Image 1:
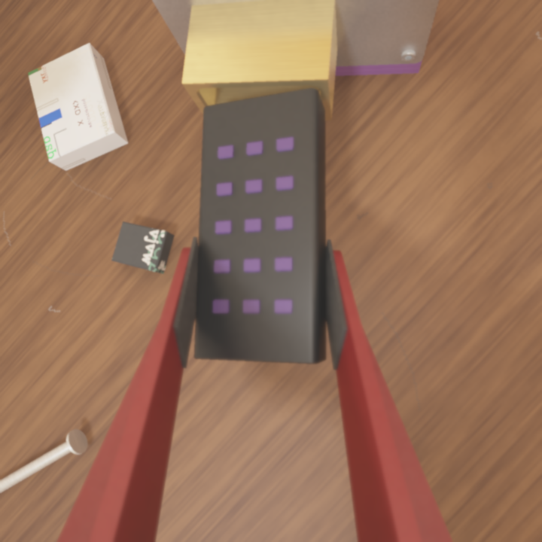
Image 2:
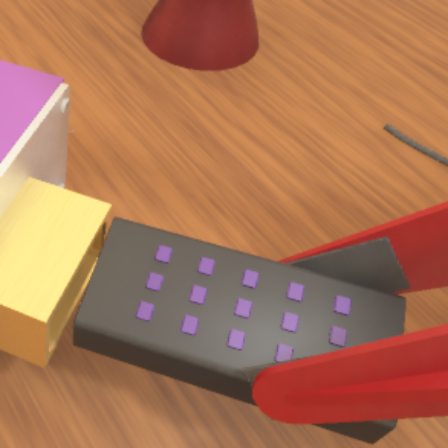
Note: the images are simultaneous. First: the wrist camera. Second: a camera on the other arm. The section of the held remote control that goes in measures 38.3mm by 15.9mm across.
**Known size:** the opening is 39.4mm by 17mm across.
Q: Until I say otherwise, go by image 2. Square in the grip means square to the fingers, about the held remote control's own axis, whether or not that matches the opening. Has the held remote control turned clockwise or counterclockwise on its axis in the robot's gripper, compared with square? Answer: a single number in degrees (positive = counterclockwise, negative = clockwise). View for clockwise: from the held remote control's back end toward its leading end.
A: +19
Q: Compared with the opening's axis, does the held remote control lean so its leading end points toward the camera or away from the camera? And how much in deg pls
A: toward, 3°
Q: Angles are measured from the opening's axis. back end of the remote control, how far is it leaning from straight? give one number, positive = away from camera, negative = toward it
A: +3°
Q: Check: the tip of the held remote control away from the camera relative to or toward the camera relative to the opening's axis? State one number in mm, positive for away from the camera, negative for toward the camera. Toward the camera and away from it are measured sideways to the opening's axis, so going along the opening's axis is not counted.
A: -0.5
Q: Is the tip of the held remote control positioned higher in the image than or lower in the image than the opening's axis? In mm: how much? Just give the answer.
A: higher, 3.0 mm
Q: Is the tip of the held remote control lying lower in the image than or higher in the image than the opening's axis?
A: higher
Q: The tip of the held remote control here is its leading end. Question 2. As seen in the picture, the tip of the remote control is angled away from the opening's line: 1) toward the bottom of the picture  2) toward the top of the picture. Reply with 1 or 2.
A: 1
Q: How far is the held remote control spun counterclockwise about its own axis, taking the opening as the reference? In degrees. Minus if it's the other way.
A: +7
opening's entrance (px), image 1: (260, 103)
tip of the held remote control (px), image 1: (264, 109)
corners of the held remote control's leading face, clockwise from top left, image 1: (200, 106), (317, 85), (326, 113), (221, 129)
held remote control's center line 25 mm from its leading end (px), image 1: (263, 182)
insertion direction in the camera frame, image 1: [0.09, -0.99, 0.11]
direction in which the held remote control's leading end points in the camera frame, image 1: [0.01, -0.99, 0.13]
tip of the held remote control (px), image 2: (93, 279)
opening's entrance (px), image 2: (78, 284)
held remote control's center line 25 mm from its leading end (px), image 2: (178, 305)
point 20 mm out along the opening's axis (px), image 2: (143, 309)
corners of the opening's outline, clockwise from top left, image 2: (106, 220), (101, 255), (49, 352), (51, 319)
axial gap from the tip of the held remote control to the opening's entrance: 3.7 mm
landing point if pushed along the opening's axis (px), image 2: (82, 274)
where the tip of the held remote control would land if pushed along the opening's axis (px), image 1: (265, 99)
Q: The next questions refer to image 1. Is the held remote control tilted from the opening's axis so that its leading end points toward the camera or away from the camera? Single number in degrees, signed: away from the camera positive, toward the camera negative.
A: +1
